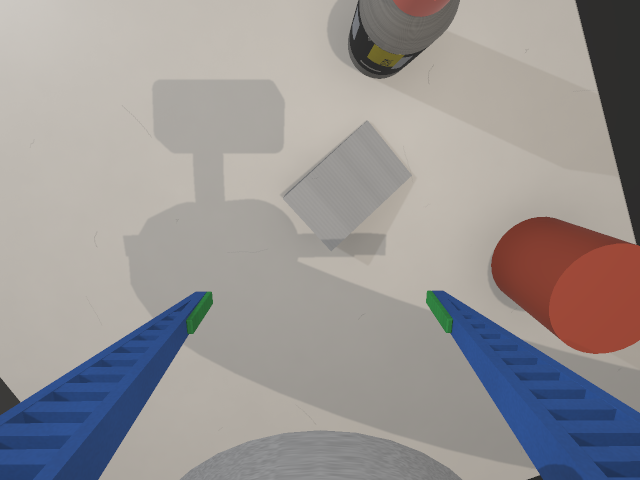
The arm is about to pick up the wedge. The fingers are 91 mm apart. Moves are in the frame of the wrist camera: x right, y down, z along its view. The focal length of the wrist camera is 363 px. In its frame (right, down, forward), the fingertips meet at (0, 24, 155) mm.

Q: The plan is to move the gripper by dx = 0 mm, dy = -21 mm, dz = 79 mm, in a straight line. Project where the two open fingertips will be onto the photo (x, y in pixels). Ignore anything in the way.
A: (248, 244) and (389, 244)

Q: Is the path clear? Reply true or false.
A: true

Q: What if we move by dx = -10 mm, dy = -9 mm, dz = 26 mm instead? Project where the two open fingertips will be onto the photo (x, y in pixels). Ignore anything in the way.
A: (207, 271) and (389, 270)

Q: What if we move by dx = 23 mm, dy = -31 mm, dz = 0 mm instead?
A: (267, 225) and (480, 224)

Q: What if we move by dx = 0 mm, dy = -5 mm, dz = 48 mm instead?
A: (238, 275) and (400, 274)

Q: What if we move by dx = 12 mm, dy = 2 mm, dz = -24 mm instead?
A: (227, 312) and (480, 311)

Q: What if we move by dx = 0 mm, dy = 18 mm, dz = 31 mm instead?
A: (230, 322) and (408, 321)

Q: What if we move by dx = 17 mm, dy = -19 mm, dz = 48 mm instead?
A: (269, 249) and (432, 248)

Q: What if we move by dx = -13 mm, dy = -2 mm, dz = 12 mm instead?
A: (191, 289) and (390, 288)

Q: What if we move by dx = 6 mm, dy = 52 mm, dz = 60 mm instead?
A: (253, 368) and (406, 368)
